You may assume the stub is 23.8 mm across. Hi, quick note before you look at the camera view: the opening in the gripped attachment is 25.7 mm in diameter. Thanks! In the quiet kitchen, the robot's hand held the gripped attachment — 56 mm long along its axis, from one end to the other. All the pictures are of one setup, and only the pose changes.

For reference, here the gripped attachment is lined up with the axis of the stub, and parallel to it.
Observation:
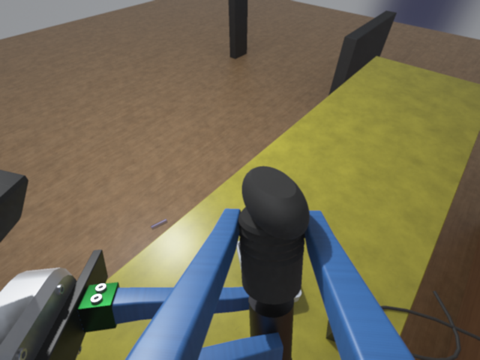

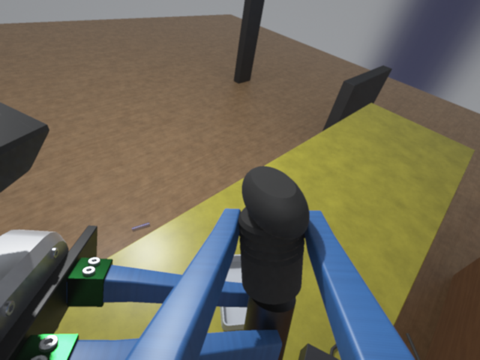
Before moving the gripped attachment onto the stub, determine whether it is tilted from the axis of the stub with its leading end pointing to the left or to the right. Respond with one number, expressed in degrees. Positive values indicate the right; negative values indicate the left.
8
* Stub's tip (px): (272, 294)

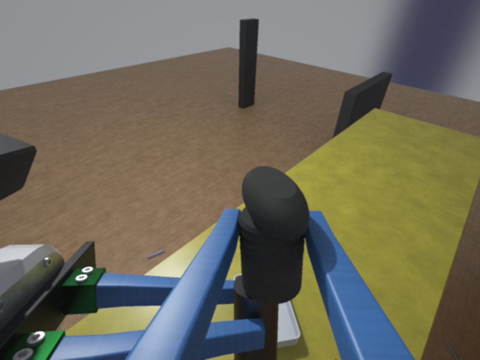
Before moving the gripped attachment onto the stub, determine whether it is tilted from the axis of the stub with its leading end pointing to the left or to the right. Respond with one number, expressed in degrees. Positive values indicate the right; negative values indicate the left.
1
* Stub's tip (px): (256, 284)

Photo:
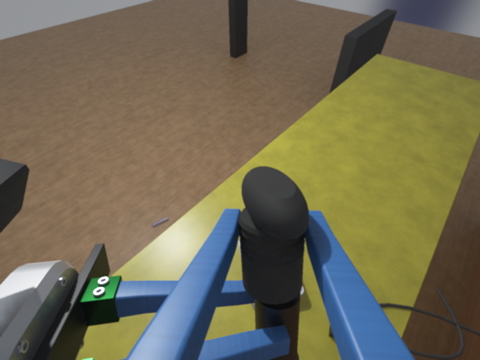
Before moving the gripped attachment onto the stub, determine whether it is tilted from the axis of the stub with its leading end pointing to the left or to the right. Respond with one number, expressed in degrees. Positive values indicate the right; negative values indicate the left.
0
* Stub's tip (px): (277, 290)

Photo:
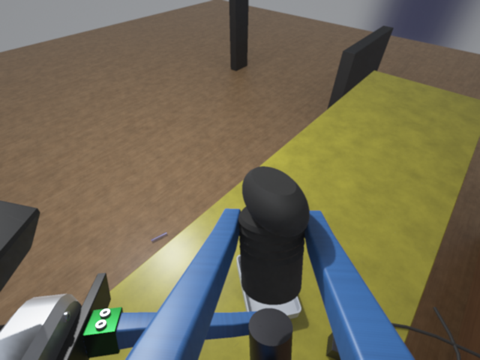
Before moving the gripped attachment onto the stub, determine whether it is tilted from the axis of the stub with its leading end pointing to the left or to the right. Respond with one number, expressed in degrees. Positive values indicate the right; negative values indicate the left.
0
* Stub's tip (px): (270, 325)

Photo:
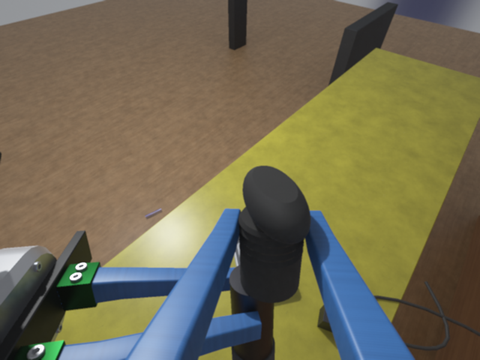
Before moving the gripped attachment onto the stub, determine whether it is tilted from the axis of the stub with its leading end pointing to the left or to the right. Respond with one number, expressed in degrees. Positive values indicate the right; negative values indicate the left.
-1
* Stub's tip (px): (252, 277)

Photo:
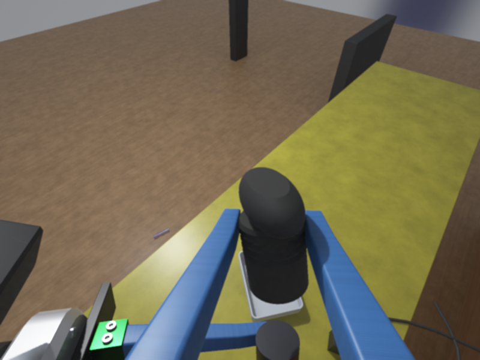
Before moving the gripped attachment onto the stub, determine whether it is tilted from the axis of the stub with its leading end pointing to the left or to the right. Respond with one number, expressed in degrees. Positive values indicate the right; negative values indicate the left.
6
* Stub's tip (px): (277, 339)

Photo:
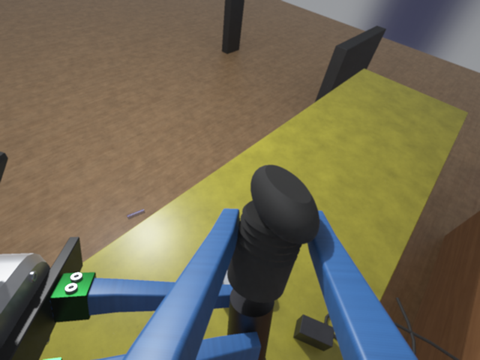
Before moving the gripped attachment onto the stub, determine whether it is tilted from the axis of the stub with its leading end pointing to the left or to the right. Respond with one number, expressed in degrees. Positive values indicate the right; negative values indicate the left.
-8
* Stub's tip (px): (252, 297)
